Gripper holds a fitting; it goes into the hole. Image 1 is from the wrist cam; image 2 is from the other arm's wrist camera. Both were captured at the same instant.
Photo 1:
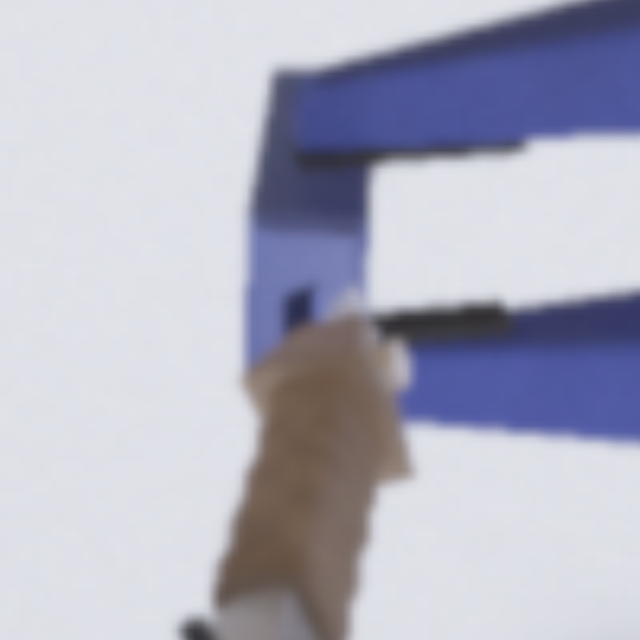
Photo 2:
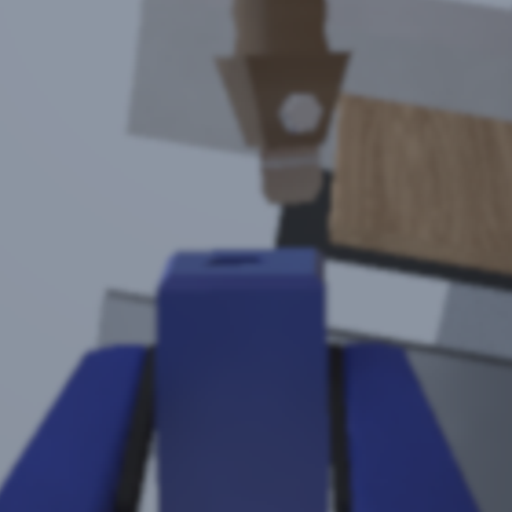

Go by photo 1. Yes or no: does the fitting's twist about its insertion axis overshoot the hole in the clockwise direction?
No

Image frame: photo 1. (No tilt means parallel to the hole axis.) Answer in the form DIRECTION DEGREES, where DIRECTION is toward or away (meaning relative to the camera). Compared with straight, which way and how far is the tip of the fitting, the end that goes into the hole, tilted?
toward 2.3

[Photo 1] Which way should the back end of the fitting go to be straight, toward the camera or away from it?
Toward the camera, by 2.3°.

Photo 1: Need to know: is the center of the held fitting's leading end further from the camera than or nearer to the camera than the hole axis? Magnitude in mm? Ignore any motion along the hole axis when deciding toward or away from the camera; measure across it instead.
6.3 mm nearer

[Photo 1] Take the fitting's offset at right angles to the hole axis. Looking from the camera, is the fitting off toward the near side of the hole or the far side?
Near side

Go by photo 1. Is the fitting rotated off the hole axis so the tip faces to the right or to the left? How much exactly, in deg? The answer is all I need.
6.5 degrees right

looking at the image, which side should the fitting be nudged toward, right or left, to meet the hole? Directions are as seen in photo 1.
left

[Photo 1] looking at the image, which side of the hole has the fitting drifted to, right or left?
right
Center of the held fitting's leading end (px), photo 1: [356, 312]
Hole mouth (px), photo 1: [299, 318]
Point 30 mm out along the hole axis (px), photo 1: [277, 521]
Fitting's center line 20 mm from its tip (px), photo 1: [320, 452]
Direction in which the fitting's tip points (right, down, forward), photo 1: [0.16, -0.33, 0.93]
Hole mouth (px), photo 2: [237, 259]
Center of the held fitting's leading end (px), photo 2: [287, 202]
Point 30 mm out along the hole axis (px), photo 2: [235, 7]
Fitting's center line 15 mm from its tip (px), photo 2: [282, 69]
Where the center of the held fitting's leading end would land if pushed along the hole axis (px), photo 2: [288, 274]
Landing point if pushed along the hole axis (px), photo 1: [358, 265]

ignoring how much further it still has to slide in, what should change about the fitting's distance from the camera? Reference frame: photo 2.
make it farther

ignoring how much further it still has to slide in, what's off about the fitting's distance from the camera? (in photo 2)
it's too close

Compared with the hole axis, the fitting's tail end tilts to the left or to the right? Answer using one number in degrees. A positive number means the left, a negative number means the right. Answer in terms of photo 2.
1.8
